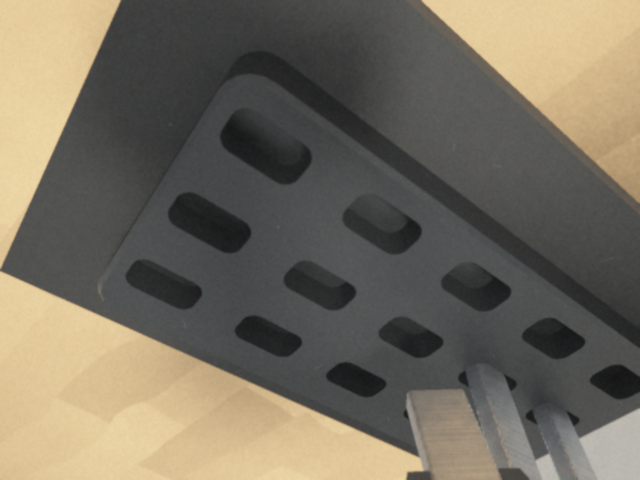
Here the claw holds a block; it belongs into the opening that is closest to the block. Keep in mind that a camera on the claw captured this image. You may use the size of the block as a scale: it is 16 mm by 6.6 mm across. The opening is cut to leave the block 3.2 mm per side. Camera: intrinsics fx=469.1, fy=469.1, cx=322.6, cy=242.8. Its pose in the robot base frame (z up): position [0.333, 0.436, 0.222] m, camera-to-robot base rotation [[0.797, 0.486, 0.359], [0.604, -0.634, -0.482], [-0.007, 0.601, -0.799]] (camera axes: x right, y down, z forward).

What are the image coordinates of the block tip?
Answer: (434, 398)

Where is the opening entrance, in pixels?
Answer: (411, 338)

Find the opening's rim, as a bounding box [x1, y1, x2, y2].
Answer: [378, 316, 443, 358]

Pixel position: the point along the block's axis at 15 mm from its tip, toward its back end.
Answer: (449, 441)

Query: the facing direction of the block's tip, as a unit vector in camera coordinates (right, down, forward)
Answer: [-0.03, -0.41, 0.91]

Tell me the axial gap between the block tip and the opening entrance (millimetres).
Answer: 26.6

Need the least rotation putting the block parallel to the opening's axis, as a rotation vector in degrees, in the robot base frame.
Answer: [11, 6, 0]

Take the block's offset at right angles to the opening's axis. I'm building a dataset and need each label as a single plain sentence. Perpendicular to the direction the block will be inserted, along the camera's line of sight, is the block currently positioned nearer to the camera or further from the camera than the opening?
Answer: It is positioned nearer to the camera.

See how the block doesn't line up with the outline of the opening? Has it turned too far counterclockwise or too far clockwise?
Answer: counterclockwise

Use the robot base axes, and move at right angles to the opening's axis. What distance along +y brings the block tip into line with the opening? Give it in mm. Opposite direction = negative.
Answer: -5.3

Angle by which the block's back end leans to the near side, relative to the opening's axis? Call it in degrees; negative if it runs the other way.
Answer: 12.0

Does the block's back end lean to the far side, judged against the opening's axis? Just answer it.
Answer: no

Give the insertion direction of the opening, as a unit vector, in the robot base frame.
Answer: [0.00, 0.00, -1.00]

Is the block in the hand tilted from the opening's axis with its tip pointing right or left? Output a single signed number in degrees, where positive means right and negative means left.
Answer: -5.1

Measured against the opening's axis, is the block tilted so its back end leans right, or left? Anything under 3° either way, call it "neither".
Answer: right
